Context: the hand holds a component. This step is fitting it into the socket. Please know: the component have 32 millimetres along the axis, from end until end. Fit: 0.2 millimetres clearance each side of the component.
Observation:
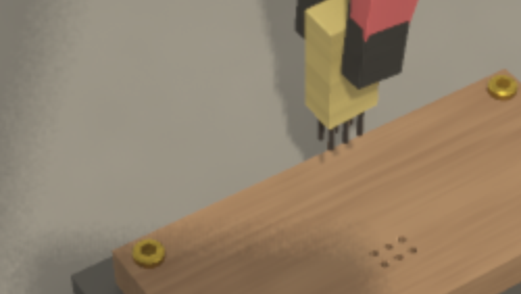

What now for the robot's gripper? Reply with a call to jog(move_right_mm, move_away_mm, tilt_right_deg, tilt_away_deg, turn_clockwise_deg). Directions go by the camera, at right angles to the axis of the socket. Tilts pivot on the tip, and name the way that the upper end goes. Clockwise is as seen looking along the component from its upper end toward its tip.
jog(13.3, -14.7, 2, 4, 0)
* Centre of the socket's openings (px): [393, 251]
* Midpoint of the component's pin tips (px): [340, 136]
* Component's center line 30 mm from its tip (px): [344, 16]
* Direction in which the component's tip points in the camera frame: [0.03, 0.48, 0.88]
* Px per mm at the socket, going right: 4.9
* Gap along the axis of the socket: 15.6 mm
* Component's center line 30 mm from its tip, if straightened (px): [351, 8]
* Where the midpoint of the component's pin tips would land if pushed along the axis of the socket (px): [335, 192]
